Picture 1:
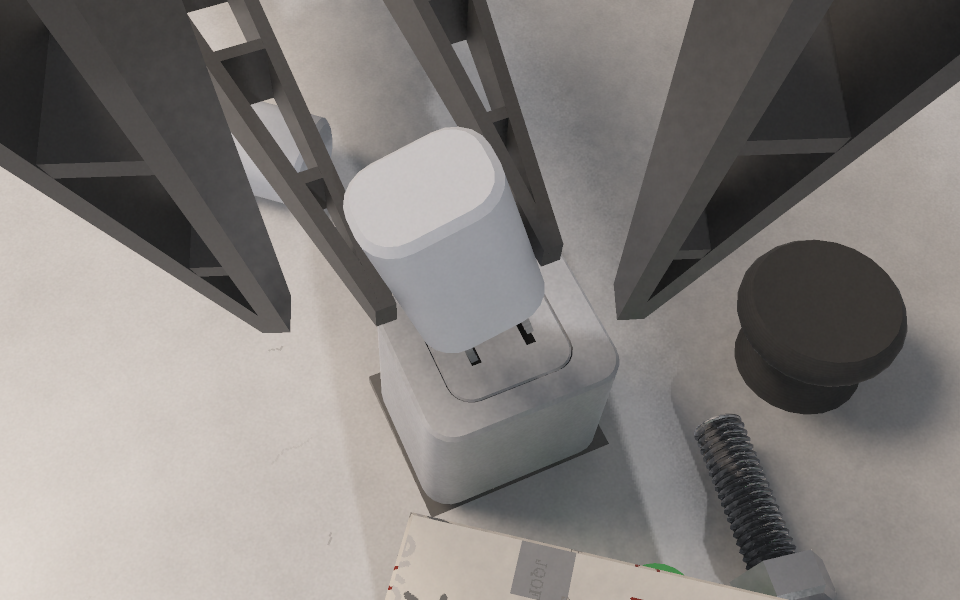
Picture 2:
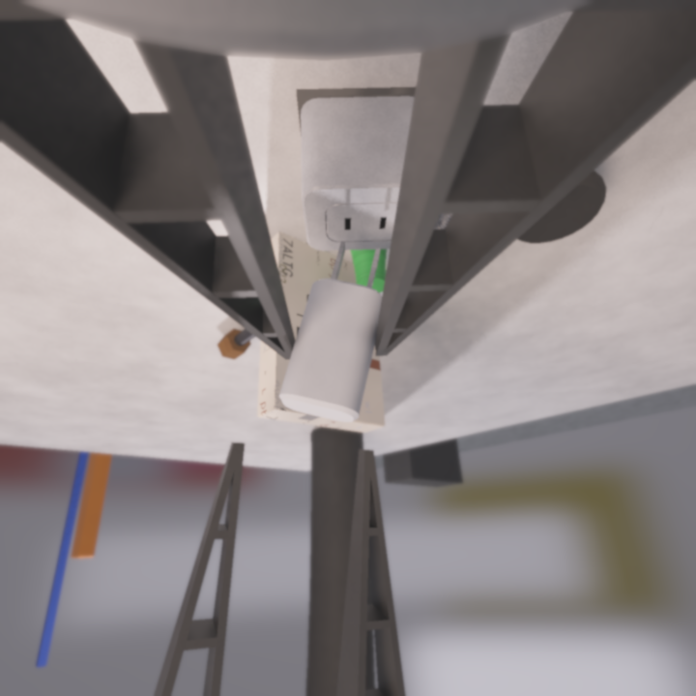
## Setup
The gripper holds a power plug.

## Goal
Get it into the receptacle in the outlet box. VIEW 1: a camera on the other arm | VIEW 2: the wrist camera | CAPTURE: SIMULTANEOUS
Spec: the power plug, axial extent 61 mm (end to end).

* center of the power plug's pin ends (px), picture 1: (496, 335)
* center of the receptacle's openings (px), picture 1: (497, 340)
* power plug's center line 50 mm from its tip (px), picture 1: (437, 220)
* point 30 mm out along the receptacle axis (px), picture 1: (507, 266)
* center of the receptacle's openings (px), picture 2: (365, 223)
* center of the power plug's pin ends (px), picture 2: (360, 249)
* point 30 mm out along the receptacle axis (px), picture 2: (370, 298)
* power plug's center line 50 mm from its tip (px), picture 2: (326, 378)
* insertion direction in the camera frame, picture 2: [-0.04, -0.94, 0.33]
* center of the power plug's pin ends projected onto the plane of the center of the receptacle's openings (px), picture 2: (359, 228)
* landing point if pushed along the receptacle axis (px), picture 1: (494, 355)
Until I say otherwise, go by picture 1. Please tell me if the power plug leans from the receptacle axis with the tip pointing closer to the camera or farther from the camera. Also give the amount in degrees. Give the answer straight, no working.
farther, 7.4°
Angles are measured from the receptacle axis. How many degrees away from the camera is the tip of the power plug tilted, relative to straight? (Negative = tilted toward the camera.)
7.4°
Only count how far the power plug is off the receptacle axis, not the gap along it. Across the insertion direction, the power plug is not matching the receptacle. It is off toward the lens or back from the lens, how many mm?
Toward the lens, 4 mm.
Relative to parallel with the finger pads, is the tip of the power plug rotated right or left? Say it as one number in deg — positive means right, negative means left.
15.7
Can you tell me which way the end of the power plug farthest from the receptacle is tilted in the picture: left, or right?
Left
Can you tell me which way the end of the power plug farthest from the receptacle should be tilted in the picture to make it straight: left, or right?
Right
